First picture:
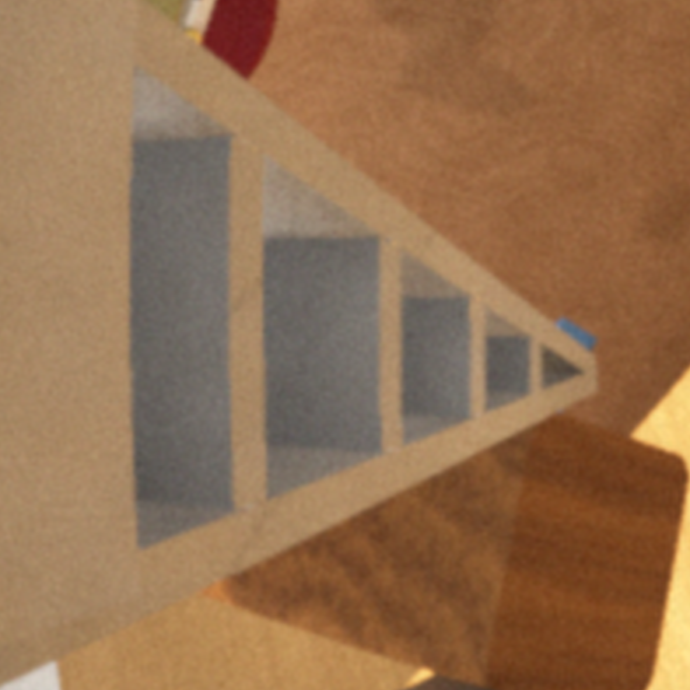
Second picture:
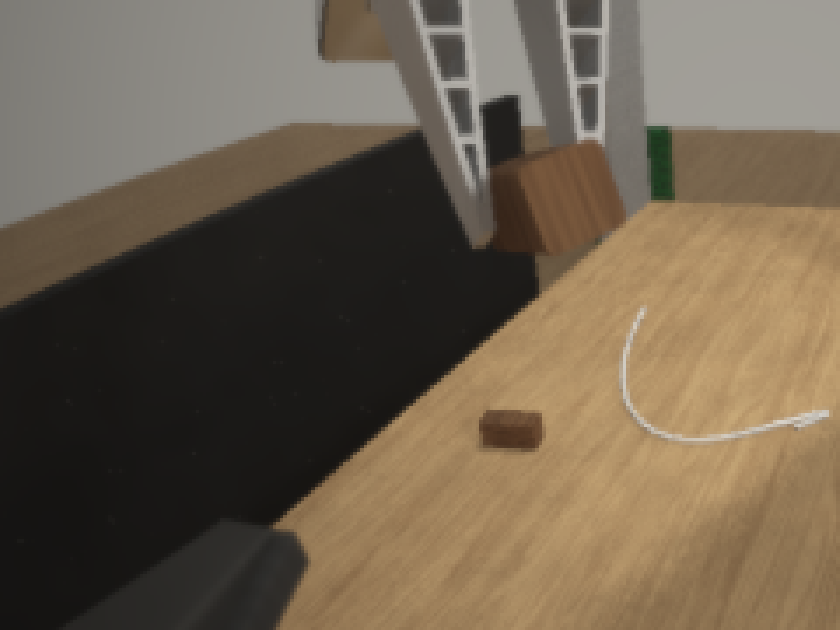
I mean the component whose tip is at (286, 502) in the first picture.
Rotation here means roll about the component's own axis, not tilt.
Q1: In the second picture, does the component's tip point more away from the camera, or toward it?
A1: Toward
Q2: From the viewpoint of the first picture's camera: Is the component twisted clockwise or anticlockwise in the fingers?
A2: Clockwise
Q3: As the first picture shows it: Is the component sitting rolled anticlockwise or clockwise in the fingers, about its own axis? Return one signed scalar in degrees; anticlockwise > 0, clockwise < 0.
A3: -17.6
